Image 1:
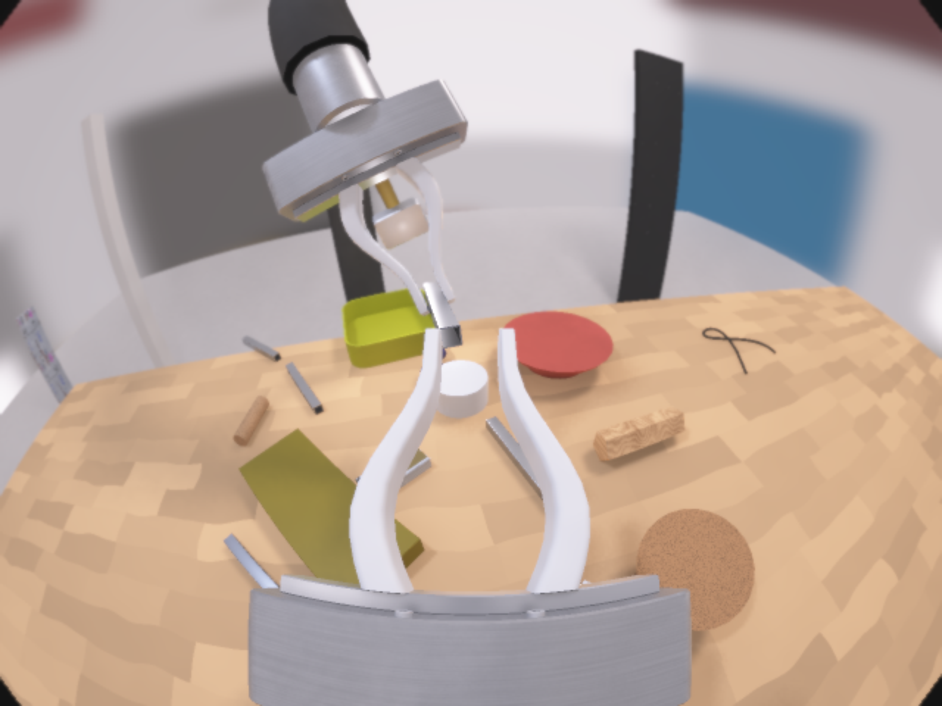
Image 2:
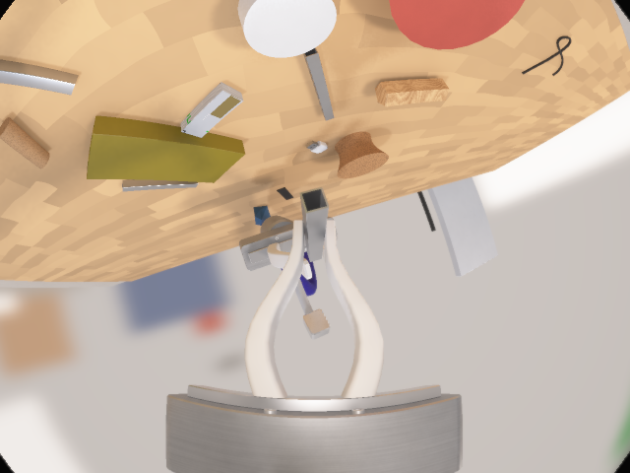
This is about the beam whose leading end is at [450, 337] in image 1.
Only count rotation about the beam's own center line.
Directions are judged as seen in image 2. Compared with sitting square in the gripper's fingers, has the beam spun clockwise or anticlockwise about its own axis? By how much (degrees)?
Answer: anticlockwise, 17°

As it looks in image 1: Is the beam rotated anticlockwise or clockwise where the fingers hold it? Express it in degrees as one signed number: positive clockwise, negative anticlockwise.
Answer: +17
